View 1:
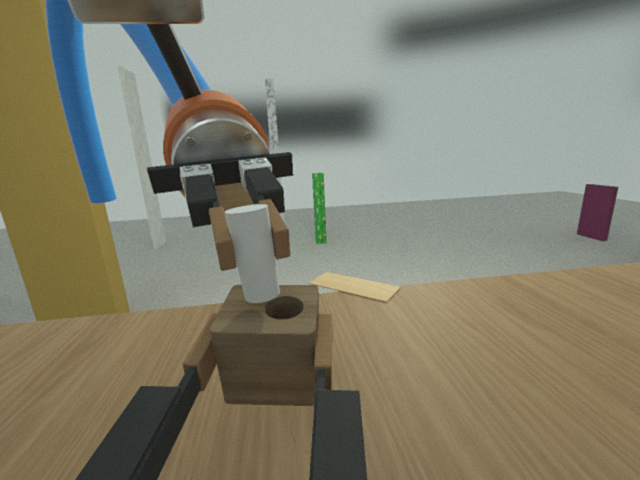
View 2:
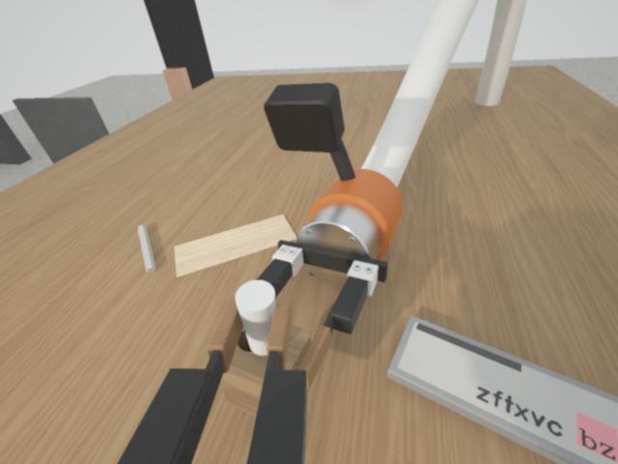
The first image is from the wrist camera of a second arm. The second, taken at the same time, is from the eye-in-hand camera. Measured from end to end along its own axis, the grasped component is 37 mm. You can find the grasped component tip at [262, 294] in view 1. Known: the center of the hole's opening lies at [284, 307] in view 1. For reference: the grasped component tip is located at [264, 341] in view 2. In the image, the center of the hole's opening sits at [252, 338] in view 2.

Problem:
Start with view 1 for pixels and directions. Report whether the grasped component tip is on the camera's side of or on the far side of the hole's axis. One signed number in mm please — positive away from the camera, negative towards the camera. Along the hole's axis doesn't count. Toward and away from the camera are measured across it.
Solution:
4.3

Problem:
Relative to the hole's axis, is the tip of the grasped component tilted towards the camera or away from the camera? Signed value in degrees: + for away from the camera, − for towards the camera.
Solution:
-10

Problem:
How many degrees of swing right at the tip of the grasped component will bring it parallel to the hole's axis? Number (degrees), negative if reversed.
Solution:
-4

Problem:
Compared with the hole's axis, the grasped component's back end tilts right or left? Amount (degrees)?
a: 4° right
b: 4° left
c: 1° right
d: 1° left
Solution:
b

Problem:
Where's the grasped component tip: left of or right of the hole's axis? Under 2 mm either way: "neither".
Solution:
left

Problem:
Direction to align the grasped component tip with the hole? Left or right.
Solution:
right

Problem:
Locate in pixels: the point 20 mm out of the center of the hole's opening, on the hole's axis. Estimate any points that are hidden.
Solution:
[280, 265]

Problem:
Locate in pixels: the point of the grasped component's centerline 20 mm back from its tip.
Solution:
[254, 249]

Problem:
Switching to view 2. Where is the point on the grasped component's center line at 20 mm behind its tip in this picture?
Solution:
[259, 318]

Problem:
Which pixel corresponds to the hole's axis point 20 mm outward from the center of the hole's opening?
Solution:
[247, 310]

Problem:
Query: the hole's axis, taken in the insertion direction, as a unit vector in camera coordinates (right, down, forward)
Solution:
[0.05, 0.86, 0.51]

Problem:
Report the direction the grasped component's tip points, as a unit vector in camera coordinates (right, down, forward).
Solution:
[0.01, 0.76, 0.65]

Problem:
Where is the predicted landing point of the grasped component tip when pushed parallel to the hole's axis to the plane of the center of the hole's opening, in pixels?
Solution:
[265, 347]

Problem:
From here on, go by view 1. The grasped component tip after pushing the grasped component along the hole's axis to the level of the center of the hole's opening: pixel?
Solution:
[263, 303]
